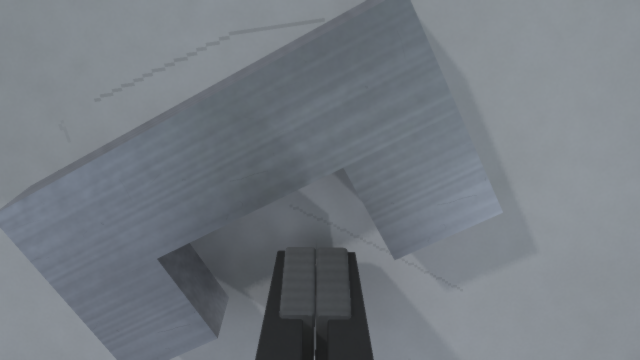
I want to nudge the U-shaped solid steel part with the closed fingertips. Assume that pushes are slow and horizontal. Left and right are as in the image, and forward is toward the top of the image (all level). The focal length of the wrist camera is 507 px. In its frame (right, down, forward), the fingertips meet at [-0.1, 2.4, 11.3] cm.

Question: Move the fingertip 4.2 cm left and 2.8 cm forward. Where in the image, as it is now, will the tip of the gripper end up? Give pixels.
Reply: [106, 175]

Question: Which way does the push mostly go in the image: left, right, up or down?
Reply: left

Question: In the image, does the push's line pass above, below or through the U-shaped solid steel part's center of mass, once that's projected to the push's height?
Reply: Below it

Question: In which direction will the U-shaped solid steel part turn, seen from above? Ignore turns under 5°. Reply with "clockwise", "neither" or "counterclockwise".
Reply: clockwise
